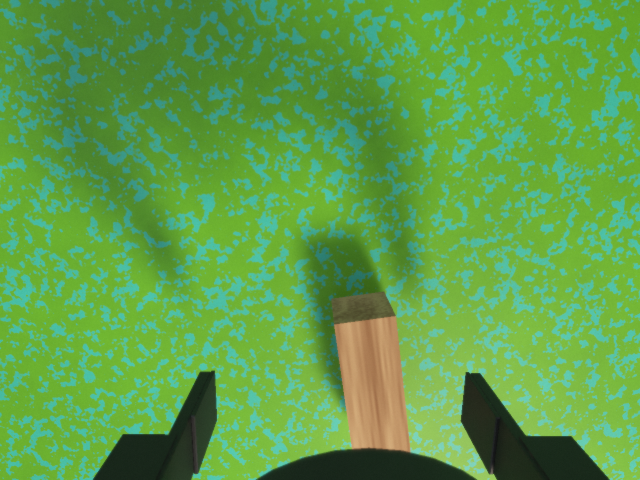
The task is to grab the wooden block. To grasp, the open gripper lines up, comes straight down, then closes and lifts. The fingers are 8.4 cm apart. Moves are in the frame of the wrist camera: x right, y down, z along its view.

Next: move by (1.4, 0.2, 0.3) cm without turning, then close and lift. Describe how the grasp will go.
The fingers miss it, and close on air.

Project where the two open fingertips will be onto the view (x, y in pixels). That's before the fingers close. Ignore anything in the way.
(258, 398) and (499, 399)
